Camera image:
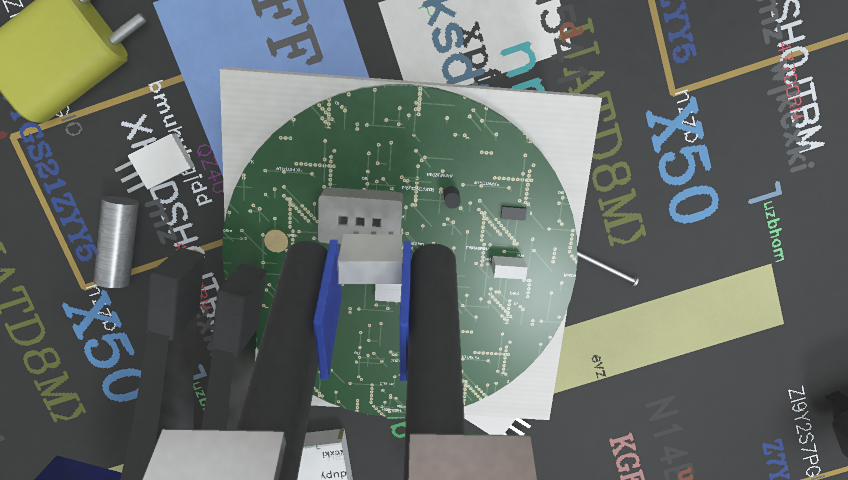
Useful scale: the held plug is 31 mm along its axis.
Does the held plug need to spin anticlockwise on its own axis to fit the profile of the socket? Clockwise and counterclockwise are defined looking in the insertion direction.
No

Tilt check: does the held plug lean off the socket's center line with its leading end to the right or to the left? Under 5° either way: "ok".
ok

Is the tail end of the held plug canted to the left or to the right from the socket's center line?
Right

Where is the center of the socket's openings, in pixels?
(359, 221)

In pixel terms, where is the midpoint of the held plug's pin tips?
(373, 233)

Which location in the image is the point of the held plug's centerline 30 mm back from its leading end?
(370, 272)

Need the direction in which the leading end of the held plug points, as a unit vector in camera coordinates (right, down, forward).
[-0.05, -0.33, 0.94]

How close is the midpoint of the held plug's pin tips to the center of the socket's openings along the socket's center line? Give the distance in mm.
6.7 mm

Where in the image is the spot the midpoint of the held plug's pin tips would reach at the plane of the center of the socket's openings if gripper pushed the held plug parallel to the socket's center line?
(375, 226)

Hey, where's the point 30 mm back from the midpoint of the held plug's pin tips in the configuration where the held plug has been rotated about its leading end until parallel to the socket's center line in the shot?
(364, 272)
